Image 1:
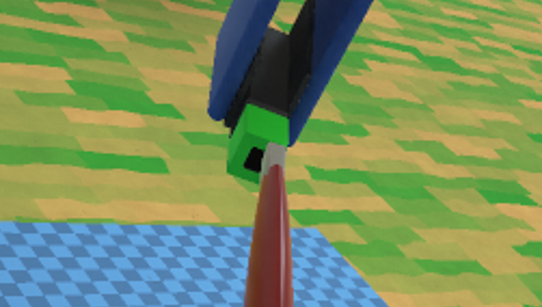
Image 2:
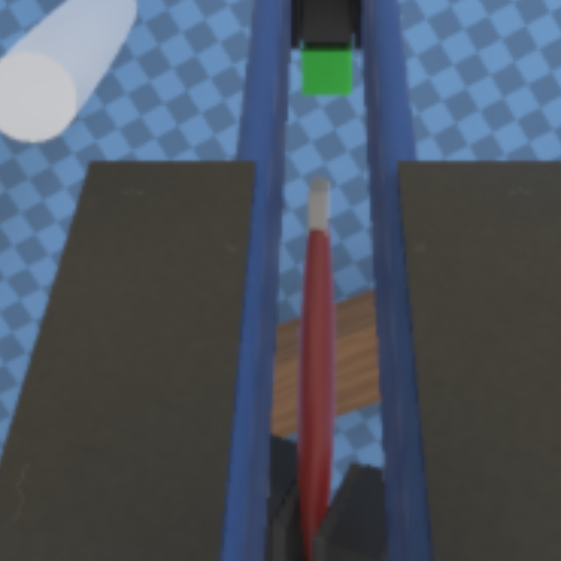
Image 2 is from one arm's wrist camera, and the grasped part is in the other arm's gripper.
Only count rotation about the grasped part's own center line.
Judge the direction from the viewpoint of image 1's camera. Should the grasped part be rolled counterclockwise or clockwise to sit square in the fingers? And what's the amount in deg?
counterclockwise, 16°
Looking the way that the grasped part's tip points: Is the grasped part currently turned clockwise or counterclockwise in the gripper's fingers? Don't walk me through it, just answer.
clockwise
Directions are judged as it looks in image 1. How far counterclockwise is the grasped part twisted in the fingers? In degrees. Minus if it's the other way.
-16
